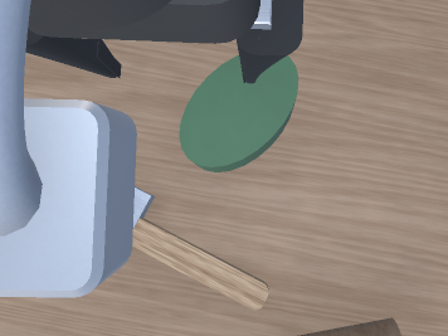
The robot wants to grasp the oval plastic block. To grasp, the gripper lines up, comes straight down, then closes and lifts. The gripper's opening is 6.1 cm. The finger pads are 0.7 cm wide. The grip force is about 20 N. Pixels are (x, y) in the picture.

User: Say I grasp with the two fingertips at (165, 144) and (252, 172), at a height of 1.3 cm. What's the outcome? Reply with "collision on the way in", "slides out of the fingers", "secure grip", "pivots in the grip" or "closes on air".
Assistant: slides out of the fingers
